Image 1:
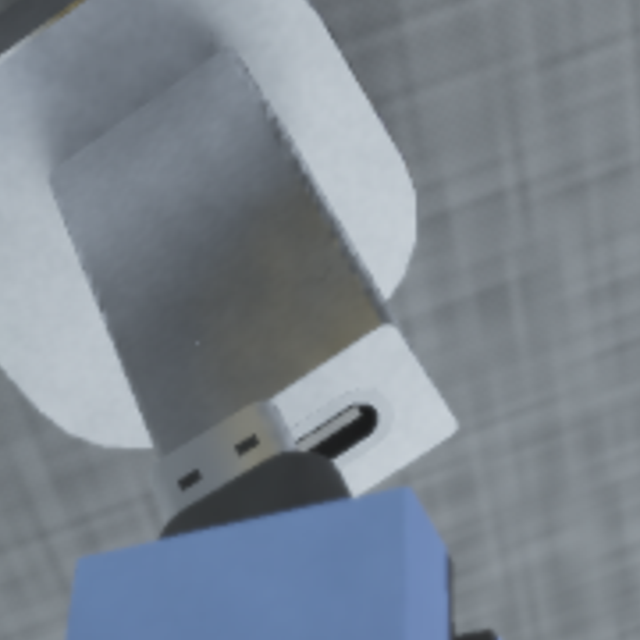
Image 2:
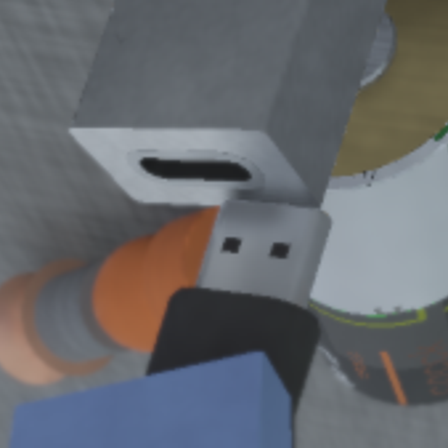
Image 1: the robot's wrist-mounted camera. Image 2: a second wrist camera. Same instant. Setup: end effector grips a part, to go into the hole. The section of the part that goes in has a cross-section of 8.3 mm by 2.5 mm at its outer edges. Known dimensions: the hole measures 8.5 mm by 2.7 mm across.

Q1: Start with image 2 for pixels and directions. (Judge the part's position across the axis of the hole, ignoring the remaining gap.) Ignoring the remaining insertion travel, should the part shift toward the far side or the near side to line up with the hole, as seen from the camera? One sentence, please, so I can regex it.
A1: It should shift toward the near side.
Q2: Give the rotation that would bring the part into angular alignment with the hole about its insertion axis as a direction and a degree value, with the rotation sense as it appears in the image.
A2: anticlockwise 4 deg
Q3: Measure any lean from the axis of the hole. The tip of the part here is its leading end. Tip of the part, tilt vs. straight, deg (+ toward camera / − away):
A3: 3°
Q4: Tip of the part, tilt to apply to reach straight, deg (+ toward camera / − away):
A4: -3°
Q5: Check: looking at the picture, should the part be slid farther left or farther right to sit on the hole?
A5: Farther left
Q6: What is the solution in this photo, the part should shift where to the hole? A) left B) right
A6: A
